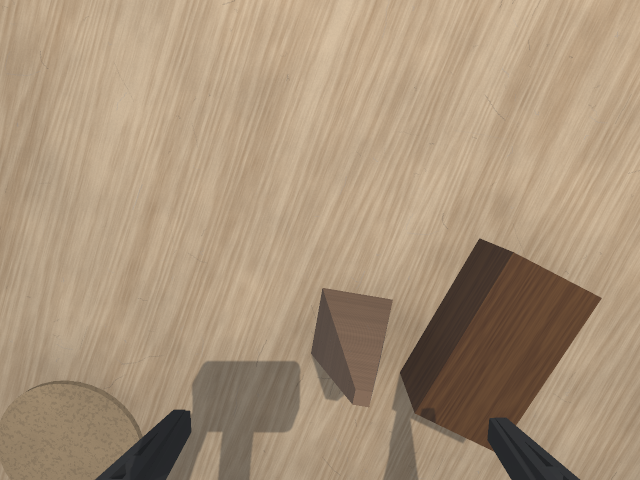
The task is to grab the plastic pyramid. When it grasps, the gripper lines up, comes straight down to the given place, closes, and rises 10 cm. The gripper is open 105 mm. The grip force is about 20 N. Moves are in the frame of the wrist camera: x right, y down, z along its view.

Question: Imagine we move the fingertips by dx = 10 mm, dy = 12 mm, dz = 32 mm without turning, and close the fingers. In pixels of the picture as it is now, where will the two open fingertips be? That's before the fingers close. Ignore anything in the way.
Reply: [238, 412] and [477, 418]

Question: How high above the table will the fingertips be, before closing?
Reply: 75 mm

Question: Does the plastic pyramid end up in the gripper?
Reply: No

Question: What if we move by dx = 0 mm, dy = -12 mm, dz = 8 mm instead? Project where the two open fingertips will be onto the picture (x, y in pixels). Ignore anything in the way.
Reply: [198, 380] and [478, 386]

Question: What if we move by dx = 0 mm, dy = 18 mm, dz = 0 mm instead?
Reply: [191, 471] and [487, 479]

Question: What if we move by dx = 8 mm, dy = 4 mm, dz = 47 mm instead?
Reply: [241, 382] and [459, 387]

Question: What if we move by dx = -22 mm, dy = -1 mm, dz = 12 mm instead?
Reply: [144, 403] and [416, 410]

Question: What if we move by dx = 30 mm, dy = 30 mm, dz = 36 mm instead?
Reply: [283, 449] and [517, 455]

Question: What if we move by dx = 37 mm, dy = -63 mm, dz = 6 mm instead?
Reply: [295, 243] and [579, 248]

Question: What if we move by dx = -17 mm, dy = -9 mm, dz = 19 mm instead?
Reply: [166, 375] and [423, 381]
